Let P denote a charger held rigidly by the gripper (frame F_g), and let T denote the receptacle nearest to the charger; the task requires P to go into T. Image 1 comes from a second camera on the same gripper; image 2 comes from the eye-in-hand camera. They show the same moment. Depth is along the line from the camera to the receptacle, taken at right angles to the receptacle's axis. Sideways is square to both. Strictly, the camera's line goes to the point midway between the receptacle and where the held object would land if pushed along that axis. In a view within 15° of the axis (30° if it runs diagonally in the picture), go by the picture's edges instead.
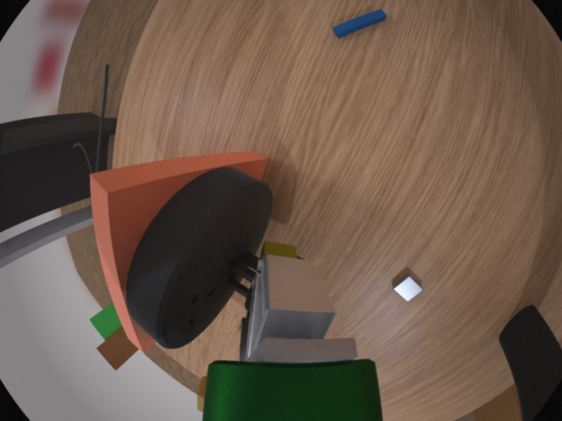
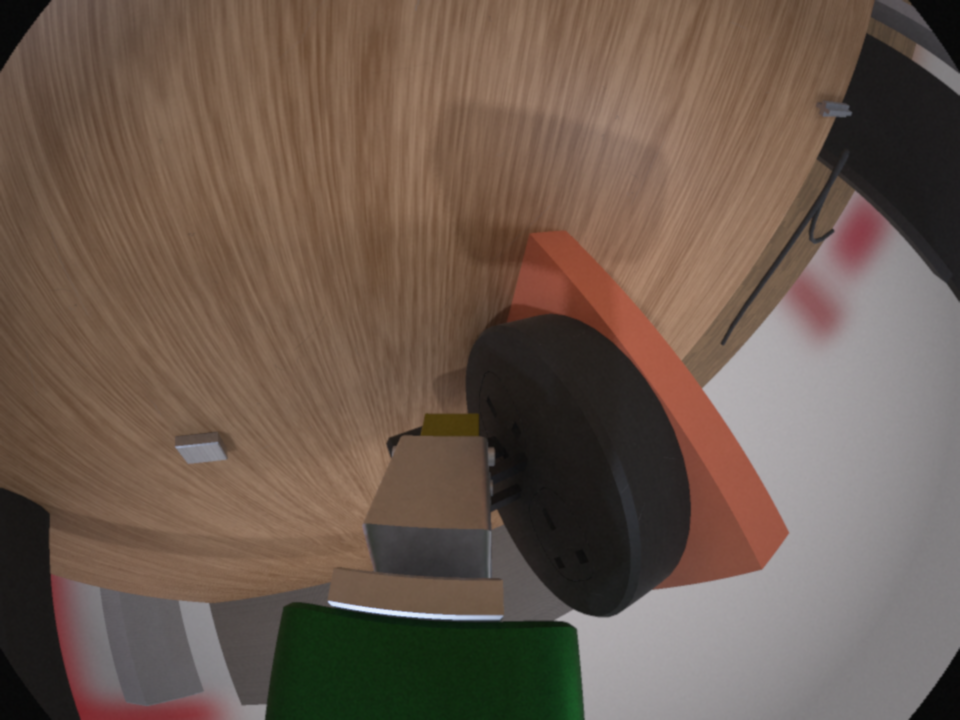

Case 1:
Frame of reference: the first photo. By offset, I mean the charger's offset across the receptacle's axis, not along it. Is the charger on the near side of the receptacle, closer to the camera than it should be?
Yes
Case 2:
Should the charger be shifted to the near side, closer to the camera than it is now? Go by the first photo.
No
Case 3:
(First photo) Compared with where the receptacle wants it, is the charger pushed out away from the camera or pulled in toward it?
Pulled in
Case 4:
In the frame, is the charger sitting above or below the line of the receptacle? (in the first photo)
Below
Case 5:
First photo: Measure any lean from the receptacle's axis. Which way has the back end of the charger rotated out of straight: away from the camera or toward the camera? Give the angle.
Toward the camera, 2°
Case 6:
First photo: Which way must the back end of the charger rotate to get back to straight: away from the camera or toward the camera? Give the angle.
Away from the camera, 2°
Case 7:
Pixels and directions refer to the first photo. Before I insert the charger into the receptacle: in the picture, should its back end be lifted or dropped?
Lifted
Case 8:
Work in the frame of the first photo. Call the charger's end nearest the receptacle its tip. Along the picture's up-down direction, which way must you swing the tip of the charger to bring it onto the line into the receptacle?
Downward
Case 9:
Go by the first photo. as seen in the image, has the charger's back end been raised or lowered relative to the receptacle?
it's been lowered.
